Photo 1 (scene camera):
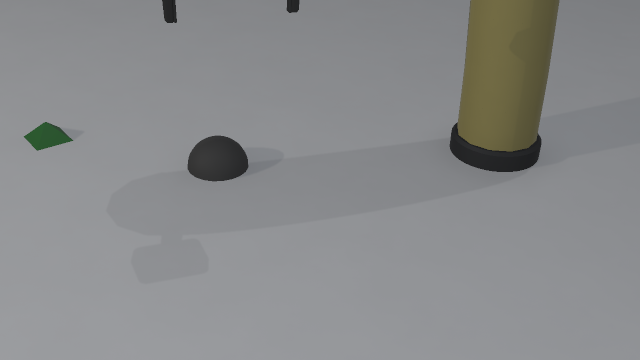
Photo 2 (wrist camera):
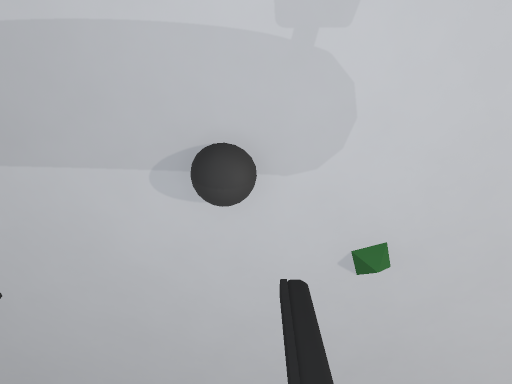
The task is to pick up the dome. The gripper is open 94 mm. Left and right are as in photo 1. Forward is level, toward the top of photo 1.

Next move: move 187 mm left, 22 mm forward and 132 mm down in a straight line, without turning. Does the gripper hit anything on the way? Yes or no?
No
